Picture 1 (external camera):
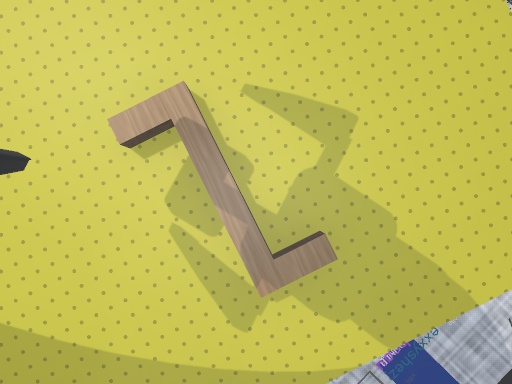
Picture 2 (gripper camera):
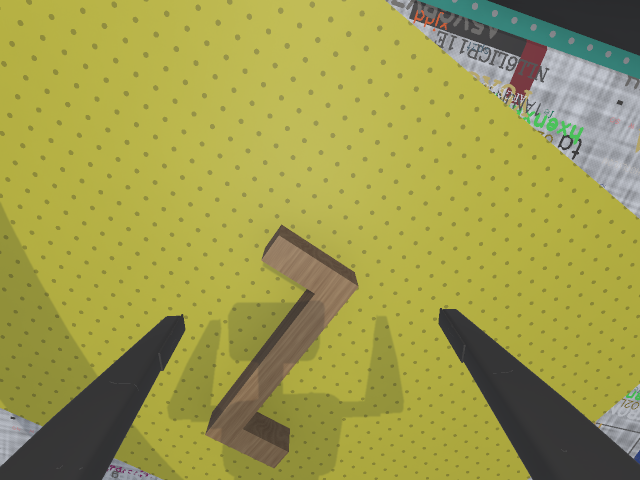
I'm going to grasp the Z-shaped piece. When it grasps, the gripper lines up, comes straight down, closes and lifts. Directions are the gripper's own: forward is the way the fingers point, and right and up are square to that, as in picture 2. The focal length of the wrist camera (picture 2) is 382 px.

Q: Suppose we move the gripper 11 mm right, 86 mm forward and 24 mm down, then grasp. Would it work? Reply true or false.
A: true
